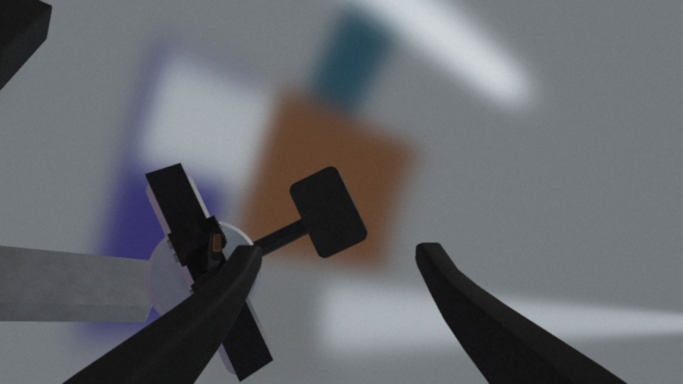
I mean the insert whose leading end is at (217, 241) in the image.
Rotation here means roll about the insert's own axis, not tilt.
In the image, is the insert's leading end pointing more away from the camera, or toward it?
Toward
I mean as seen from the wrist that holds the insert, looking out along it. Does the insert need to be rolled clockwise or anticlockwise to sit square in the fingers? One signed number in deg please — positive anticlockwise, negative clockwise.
-24
